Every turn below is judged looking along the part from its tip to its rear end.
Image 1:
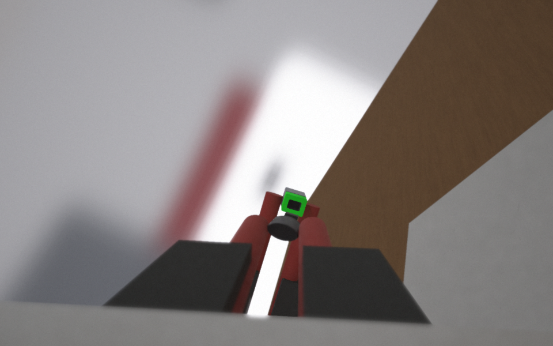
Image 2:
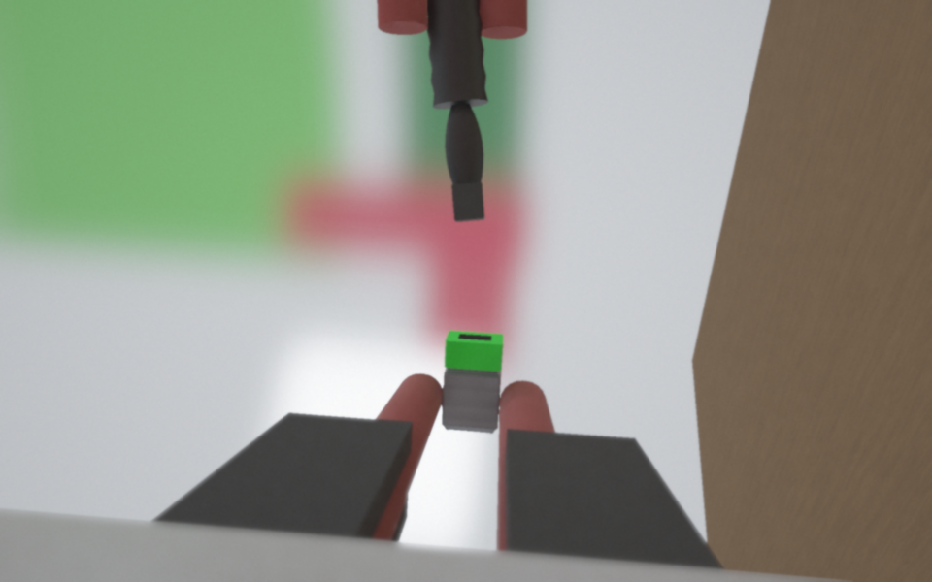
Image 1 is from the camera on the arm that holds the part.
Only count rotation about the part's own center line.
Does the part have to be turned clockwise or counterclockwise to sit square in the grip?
Clockwise
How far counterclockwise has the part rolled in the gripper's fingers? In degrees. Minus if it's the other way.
+15
